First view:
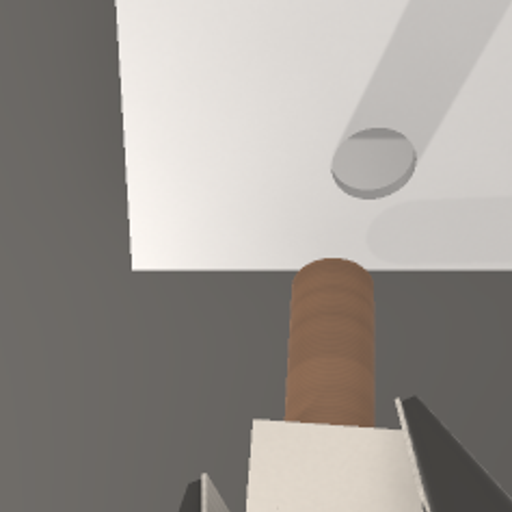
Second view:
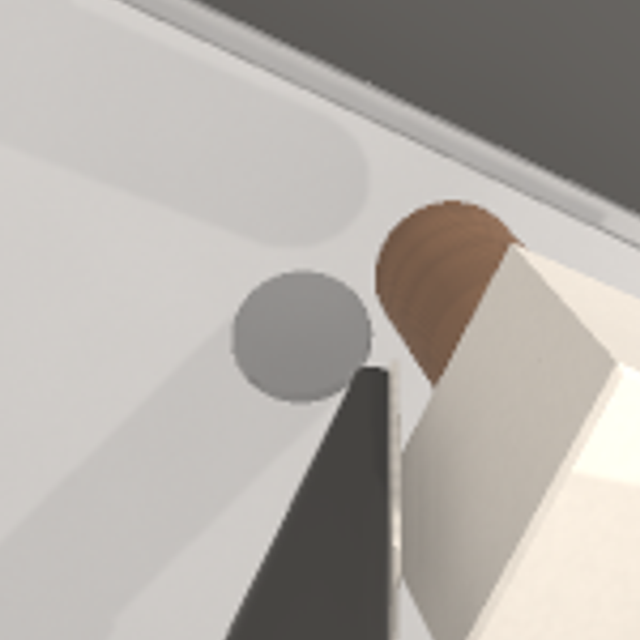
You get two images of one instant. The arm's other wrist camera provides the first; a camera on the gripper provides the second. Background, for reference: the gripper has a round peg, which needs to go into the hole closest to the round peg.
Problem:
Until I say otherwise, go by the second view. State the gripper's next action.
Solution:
Tilt the round peg's back end 6° left, pivoting on its tip. Shift the round peg 14.1 mm left and 6.6 mm to the far side. Then slide it straight in.
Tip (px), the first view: [332, 288]
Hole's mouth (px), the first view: [373, 164]
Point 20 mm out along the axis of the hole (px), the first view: [390, 250]
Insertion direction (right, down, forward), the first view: [-0.04, -0.78, 0.62]
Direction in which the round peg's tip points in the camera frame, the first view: [0.06, -0.81, 0.58]
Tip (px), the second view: [447, 272]
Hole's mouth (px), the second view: [302, 337]
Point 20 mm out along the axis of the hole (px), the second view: [318, 421]
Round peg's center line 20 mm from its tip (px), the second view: [510, 354]
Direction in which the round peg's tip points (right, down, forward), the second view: [-0.25, -0.39, 0.89]
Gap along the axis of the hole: 12.0 mm
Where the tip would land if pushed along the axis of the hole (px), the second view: [430, 230]
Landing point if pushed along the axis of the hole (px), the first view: [326, 238]

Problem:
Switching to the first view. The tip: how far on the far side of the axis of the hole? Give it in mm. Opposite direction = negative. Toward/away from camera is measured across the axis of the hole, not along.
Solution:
+12.6

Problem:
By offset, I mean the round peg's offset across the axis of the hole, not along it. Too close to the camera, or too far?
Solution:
Too far.
